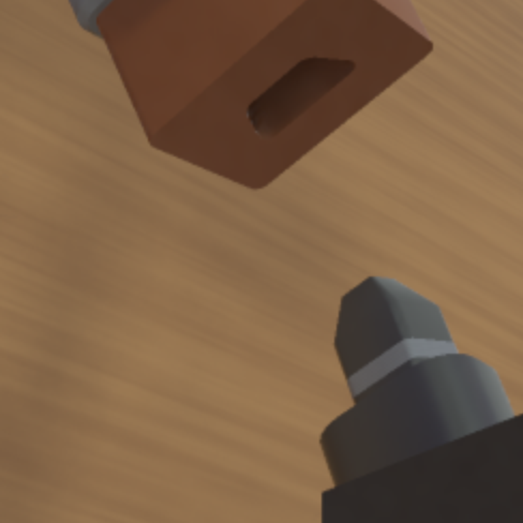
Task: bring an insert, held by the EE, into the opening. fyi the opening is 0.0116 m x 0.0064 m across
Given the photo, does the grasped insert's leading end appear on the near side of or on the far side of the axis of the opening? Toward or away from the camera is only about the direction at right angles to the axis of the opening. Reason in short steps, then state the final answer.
Leading end at (364, 291), opening at (294, 94)
Gap along the axis ≈ 20.3 mm
Pushed straight in, it lands at (276, 107)
Its miss has a component of 4.2 px to the far side
Scale that way ≈ 6.19 px/mm
Offset = 4.2 / 6.19 = 0.7 mm
=> far side
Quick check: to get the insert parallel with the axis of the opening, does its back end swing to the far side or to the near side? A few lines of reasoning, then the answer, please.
If it were straight, the insert would be seen about 66° from end-on
It's seen about 56° from end-on
Its back end leans 66 - 56 = 10° to the near side, so its leading end points to the far side
=> far side
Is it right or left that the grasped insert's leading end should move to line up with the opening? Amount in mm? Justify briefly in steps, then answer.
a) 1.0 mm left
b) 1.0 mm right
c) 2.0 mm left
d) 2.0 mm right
Leading end at (364, 291), opening at (294, 94)
Gap along the axis ≈ 20.3 mm
Pushed straight in, it lands at (276, 107)
Its miss has a component of 21.7 px left
Scale that way ≈ 10.89 px/mm
Offset = 21.7 / 10.89 = 2.0 mm
=> d
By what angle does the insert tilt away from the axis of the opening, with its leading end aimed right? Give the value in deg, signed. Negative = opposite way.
4
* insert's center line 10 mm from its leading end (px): (398, 383)
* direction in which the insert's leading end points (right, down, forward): [-0.30, -0.87, 0.40]
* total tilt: 11°
